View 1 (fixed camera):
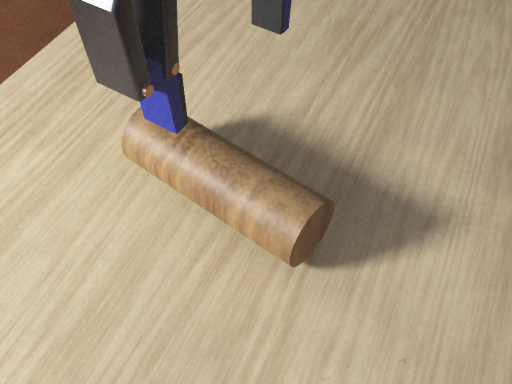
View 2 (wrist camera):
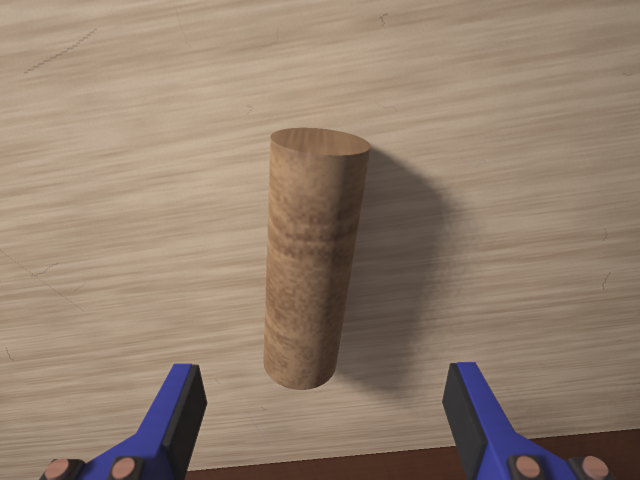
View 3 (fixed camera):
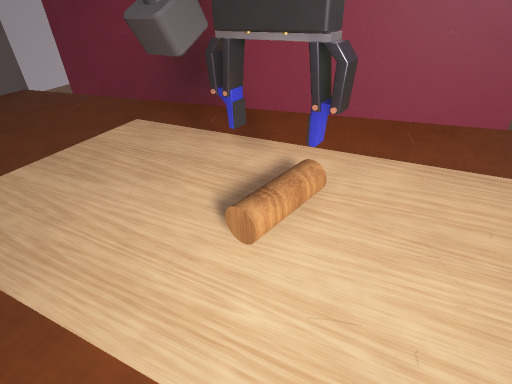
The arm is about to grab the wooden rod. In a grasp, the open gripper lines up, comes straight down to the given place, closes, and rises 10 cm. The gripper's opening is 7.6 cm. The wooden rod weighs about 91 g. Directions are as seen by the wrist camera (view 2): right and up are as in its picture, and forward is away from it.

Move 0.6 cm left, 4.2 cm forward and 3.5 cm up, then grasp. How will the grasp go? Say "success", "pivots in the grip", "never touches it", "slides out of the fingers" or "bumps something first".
slides out of the fingers

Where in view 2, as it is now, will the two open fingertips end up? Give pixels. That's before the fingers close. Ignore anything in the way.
(218, 265) and (398, 264)

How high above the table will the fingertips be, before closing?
3.6 cm

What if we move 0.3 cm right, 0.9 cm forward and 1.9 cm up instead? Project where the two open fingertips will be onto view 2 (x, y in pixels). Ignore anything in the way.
(221, 317) and (446, 315)

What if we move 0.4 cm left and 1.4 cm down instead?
(191, 426) and (432, 425)

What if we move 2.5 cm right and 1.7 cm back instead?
(277, 407) and (559, 405)

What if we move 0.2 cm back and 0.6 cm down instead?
(201, 405) and (447, 403)

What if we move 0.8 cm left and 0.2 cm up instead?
(177, 378) and (419, 376)
